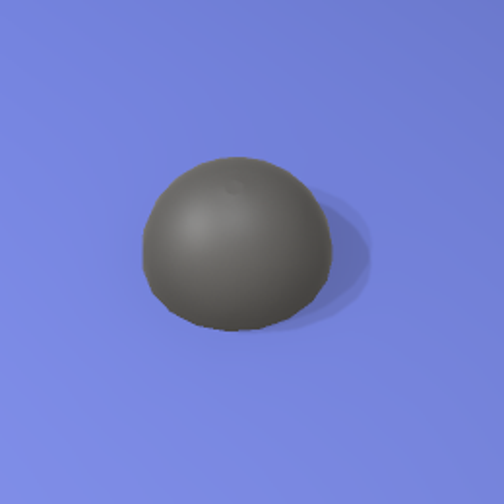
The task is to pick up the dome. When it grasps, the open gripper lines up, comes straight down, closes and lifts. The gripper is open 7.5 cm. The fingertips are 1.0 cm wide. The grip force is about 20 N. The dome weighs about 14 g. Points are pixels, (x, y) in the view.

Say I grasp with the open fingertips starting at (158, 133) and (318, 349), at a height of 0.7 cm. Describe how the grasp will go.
It's held firmly, and lifts cleanly.
